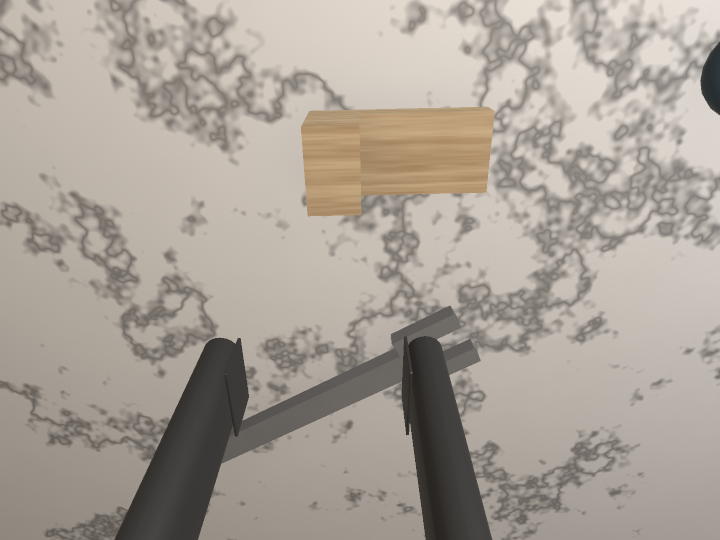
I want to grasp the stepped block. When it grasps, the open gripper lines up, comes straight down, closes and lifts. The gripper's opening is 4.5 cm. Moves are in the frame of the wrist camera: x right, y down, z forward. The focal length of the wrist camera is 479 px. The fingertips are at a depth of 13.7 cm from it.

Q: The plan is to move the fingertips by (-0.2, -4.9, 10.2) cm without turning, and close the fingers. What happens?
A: The fingers miss it, and close on air.

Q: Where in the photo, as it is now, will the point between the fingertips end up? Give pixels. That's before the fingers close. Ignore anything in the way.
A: (335, 226)

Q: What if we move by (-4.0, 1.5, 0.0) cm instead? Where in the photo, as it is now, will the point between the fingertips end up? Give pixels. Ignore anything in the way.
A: (183, 421)

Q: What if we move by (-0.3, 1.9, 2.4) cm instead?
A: (319, 408)
